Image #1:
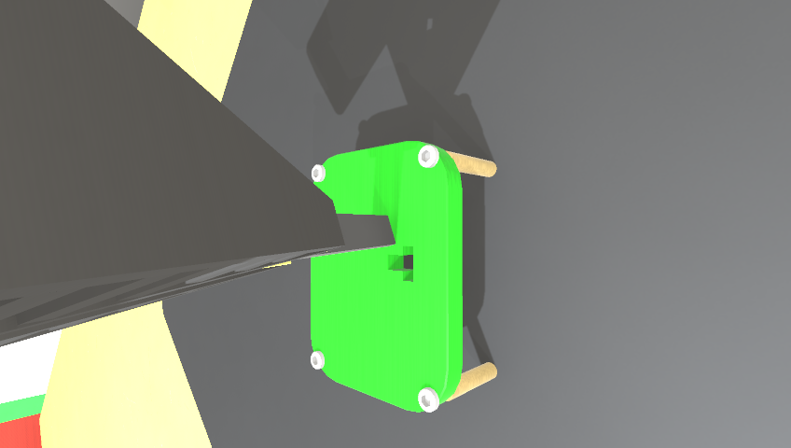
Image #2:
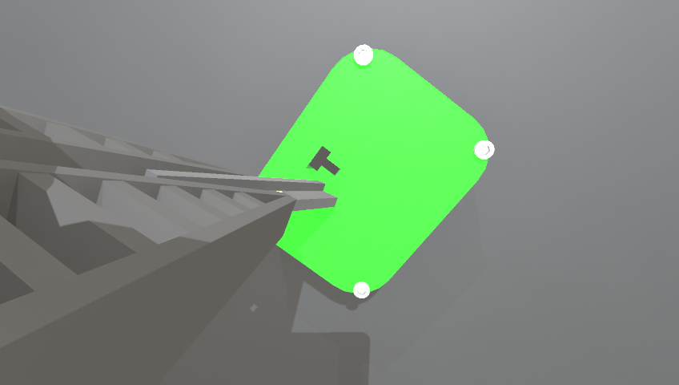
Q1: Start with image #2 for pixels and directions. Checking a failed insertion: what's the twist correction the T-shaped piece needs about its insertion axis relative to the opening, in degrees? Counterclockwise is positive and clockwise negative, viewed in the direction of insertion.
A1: -17°

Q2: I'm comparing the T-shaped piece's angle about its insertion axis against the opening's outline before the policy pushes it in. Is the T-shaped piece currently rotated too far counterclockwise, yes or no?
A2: Yes.

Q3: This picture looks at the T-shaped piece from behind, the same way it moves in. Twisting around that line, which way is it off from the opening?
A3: Counterclockwise.

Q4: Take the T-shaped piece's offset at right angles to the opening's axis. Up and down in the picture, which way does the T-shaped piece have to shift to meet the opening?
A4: Up

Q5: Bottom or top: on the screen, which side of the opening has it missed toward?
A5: bottom

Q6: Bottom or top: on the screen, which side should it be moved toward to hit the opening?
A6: top

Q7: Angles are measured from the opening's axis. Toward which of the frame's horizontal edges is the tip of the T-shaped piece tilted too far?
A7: Toward the bottom edge

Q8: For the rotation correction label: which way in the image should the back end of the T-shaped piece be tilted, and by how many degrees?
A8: Right, 17°
